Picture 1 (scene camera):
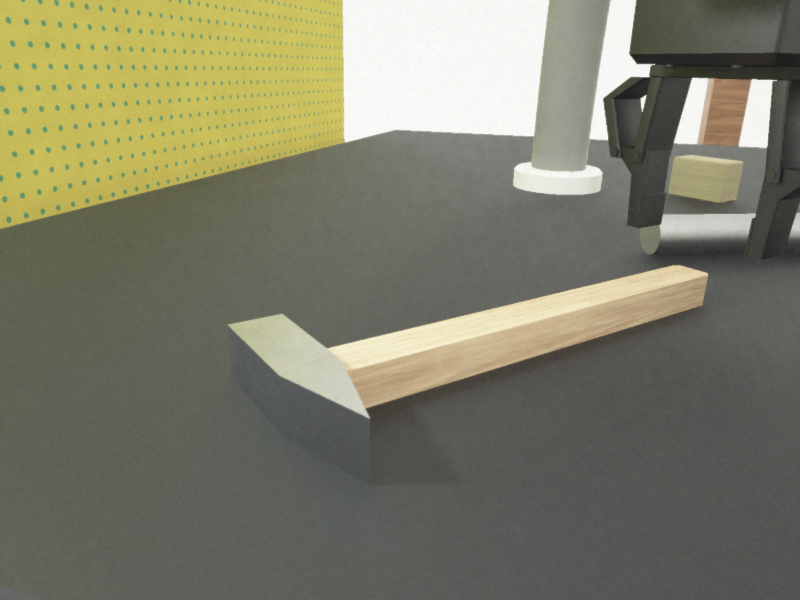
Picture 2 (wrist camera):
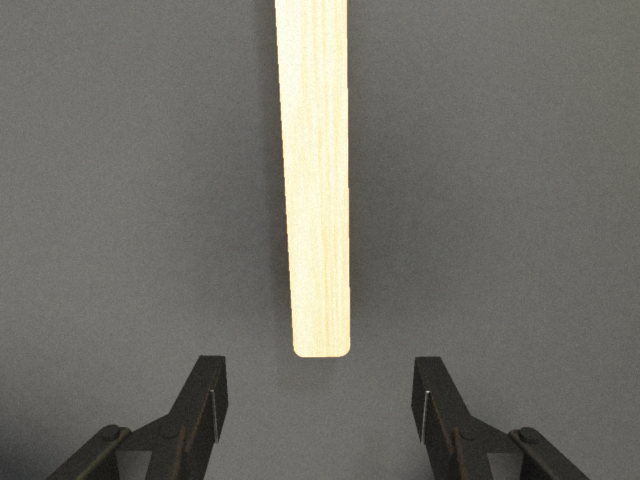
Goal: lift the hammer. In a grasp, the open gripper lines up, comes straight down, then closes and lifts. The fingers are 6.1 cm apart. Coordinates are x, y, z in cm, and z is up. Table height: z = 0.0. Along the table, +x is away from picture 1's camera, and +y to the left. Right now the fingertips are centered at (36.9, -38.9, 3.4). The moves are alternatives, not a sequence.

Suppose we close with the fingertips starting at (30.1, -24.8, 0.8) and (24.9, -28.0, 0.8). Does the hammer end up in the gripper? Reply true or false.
true

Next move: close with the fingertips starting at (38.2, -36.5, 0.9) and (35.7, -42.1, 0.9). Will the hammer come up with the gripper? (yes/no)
no

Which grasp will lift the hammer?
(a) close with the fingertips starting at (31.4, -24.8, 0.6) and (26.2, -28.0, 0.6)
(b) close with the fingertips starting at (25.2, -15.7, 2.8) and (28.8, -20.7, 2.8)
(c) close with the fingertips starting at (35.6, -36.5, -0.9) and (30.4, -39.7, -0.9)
(a)
